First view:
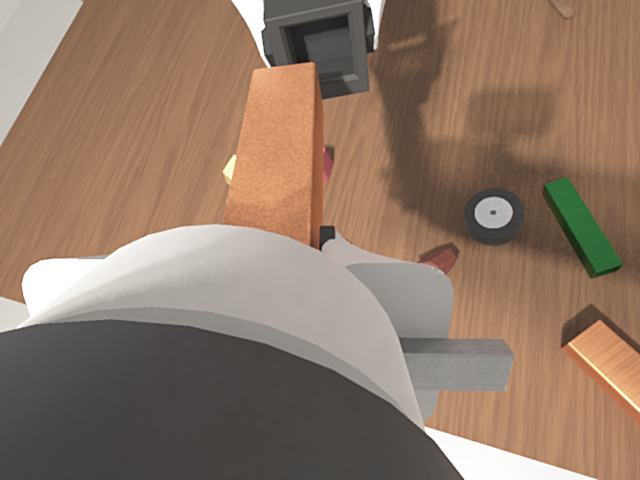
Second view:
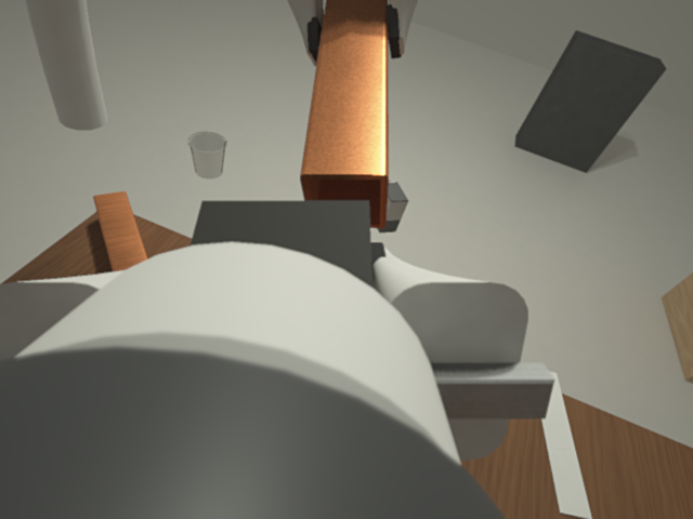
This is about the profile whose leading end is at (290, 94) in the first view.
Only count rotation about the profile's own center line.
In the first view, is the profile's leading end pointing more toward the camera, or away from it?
away

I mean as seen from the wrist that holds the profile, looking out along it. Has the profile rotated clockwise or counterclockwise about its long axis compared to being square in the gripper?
counterclockwise

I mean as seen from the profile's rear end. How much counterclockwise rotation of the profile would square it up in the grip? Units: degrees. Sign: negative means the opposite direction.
-8

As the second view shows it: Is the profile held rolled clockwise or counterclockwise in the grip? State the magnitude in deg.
8° clockwise
